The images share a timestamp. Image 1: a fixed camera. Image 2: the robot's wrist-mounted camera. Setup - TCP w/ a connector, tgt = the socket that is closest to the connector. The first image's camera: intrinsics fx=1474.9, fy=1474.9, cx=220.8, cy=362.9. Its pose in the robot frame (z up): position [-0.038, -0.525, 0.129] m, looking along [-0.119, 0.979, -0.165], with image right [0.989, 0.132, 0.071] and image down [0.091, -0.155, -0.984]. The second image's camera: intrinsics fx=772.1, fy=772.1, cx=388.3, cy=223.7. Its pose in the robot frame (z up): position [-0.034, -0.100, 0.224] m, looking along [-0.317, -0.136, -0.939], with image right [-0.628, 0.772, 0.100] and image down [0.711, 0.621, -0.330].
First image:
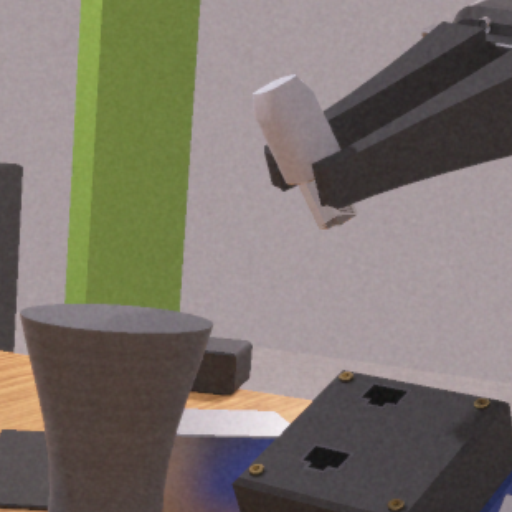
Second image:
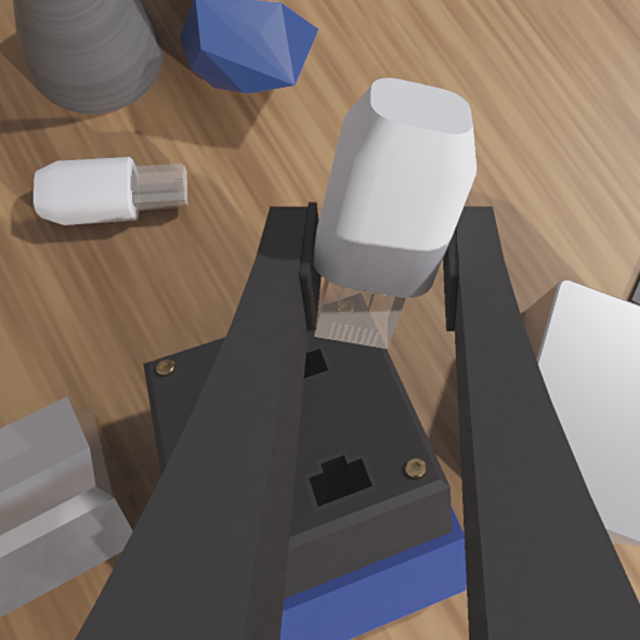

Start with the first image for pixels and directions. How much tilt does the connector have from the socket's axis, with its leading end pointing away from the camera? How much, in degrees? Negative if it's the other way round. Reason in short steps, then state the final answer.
If it were straight, the connector would be seen about 63° from end-on
It's seen about 77° from end-on
Its back end leans 77 - 63 = 14° away from the camera, so its leading end points towards the camera
Answer: -14
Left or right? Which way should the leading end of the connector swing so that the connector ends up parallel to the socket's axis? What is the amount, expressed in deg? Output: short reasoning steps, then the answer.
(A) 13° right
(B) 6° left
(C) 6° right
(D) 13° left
Leading end at (339, 220)
30 mm back along its center line: (293, 124)
If it were straight, that would be at (317, 122)
The difference has a component of 24.6 px left
At about 3.7 px/mm, that's 24.6 / 3.7 = 6.6 mm
Its back end leans asin(6.6 / 30) = 13° that way, so its leading end points right
Answer: D
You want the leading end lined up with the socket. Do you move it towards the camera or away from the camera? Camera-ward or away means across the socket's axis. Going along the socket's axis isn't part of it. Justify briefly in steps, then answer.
The first image: leading end at (339, 220), socket at (384, 394)
The second image: leading end at (351, 328), socket at (340, 482)
Let g be the gap along the axis, d the offset away from the first image's camera, and s the offset to the right in the first image
s ≈ -2.1 mm
In the first image it looks 50.3 mm out along the axis: 0.83 g + 0.55 d = 50.3
In the second image it looks 22.0 mm out along the axis: 0.48 g - 0.64 d - 0.6 s = 22.0
Solving: g = 54.8 mm, d = 8.7 mm
Answer: towards
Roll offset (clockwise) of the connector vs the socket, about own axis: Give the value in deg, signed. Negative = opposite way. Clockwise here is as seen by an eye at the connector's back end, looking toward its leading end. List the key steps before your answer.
Across its leading end, its midline runs from (327, 227) to (351, 212)
Matched to the socket, that would run from (330, 227) to (347, 213)
So it's rolled about 21° clockwise
Answer: 21
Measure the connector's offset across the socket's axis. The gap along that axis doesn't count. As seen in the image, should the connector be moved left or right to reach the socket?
Right
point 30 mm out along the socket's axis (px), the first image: (365, 308)
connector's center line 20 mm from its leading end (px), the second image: (381, 235)
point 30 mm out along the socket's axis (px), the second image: (321, 402)
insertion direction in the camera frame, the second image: [0.07, 0.72, 0.69]
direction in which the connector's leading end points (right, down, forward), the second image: [-0.24, 0.75, 0.62]
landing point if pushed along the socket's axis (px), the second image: (379, 492)
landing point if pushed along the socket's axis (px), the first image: (374, 380)
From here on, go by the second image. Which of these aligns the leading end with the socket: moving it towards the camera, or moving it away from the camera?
away
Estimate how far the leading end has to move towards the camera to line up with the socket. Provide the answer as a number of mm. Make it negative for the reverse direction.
-4.4
